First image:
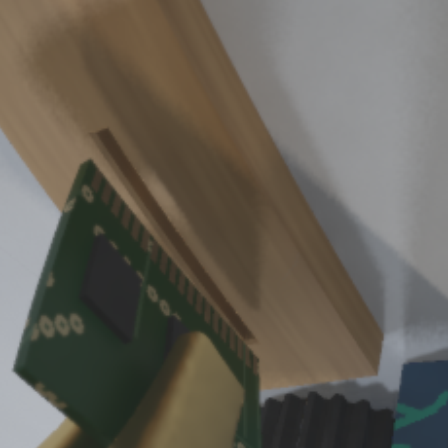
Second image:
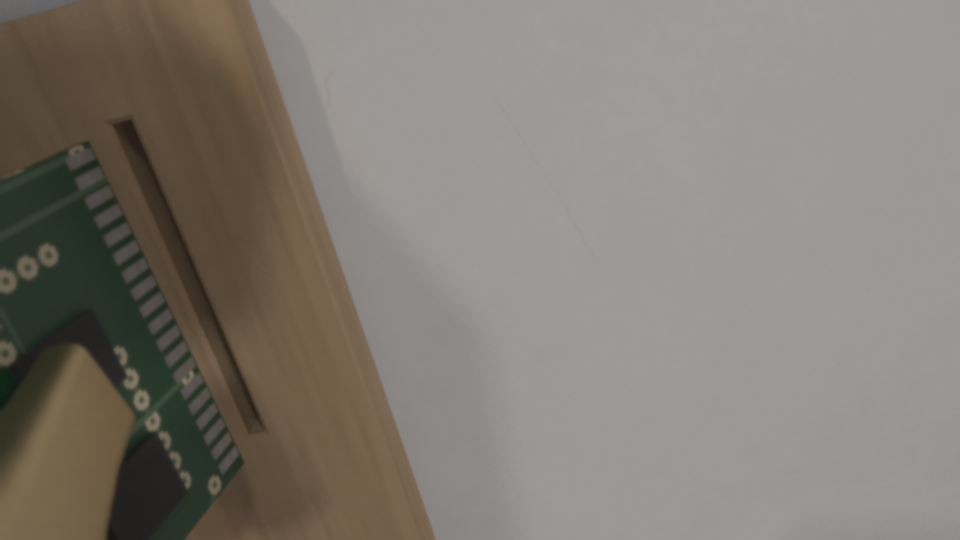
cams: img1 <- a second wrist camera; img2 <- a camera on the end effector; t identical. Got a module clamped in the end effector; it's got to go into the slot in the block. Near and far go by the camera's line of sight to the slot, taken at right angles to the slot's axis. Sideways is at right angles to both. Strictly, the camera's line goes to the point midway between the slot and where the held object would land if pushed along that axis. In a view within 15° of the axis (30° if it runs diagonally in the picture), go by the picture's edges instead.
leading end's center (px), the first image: x=176, y=271
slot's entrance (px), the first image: x=179, y=249
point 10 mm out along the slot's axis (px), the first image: x=154, y=304
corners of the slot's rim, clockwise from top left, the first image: x=93, y=135, x=105, y=130, x=255, y=341, x=243, y=343
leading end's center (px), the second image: x=168, y=315
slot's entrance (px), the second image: x=194, y=293
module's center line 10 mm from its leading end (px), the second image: x=107, y=366
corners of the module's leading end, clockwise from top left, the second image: x=78, y=143, x=90, y=140, x=245, y=461, x=233, y=461
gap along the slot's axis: 4.5 mm
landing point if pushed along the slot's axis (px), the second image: x=182, y=295
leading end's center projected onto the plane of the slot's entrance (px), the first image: x=187, y=247
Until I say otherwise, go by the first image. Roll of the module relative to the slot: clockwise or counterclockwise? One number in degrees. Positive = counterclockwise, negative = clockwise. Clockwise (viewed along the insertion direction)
3
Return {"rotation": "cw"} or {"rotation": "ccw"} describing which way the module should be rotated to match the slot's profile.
{"rotation": "cw"}
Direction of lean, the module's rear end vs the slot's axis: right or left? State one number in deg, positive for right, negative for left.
11
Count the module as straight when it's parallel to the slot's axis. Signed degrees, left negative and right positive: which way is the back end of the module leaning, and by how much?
+11°
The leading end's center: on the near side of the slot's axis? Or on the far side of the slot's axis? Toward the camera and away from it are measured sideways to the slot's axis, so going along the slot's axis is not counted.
near side
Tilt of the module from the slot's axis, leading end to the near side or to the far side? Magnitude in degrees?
11 degrees to the far side
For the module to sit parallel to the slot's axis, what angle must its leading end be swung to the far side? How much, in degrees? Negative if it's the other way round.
-11
